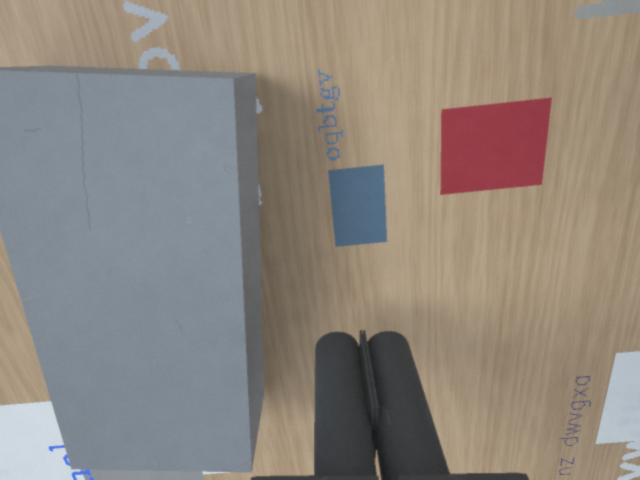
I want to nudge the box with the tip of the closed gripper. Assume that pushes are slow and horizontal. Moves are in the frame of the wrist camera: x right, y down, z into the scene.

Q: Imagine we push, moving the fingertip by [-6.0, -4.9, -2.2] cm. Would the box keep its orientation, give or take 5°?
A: No

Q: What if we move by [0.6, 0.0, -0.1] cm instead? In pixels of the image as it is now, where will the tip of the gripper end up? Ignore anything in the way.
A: [382, 357]
